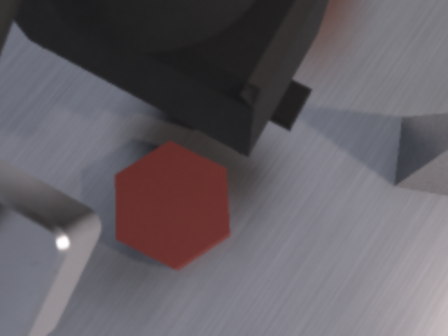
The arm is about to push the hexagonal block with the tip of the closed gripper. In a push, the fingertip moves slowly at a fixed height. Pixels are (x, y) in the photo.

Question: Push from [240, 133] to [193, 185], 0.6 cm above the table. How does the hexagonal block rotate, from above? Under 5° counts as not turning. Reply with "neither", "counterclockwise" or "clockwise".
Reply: neither
